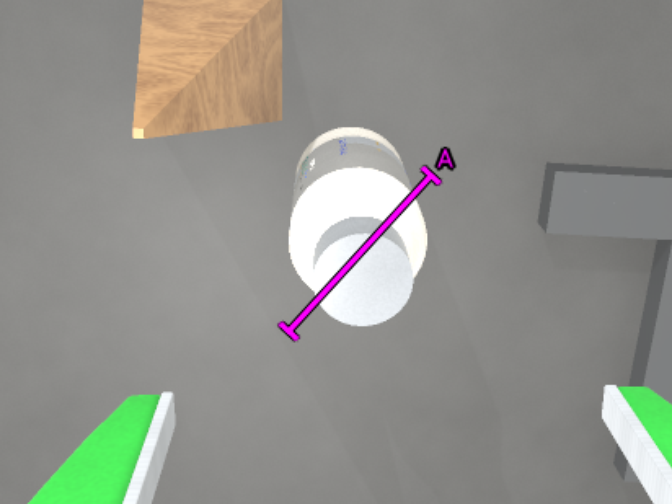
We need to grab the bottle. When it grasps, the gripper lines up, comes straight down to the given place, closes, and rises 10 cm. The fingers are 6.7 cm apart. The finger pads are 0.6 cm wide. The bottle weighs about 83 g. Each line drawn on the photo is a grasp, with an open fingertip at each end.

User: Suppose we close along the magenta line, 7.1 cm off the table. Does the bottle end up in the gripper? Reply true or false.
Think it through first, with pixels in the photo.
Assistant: Open fingertips: (288, 331) and (431, 175)
Way in: clear.
The fingers overlap it by 2.2 cm from their tips.
Width at the pads: 3.5 cm
Once gripped, the pads press on it about 30° from head-on.
Weight: about 83 g
Center of mass: (354, 215), 0.1 cm horizontally from the middle of where it's gripped
The pads can hold that.
Answer: true
